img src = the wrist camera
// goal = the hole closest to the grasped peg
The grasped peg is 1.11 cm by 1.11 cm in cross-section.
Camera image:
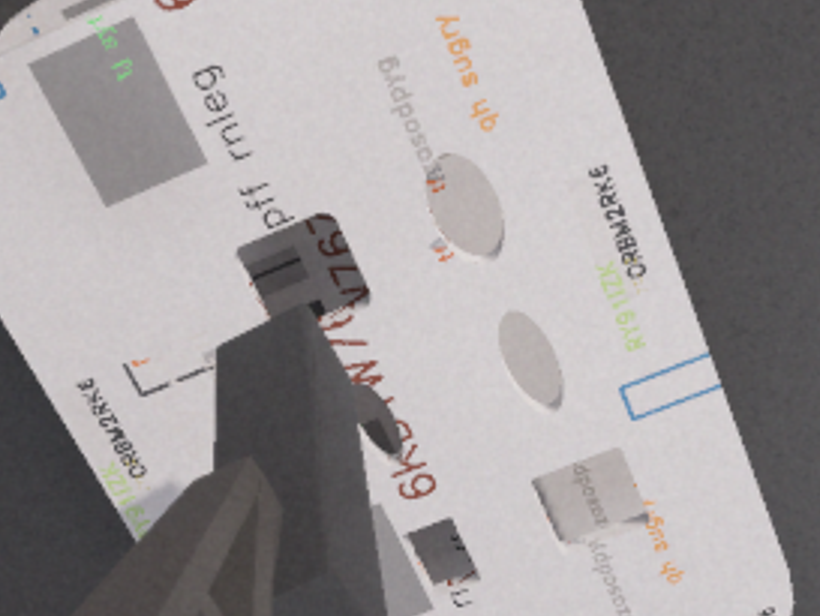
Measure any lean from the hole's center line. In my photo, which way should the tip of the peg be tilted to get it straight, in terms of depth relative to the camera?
Toward the camera

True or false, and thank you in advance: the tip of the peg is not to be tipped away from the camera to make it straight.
True

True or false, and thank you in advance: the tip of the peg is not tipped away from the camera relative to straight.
False

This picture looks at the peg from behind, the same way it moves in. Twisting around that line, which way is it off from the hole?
Counterclockwise.

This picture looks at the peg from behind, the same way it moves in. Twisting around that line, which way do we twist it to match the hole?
Clockwise.

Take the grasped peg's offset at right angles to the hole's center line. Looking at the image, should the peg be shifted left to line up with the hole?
No

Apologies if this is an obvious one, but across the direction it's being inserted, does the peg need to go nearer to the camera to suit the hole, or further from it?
nearer

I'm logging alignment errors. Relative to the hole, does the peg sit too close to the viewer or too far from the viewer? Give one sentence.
It sits too far from the viewer.

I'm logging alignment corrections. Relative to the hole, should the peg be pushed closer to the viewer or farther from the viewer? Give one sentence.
It should be pushed closer to the viewer.

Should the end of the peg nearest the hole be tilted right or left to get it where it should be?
right
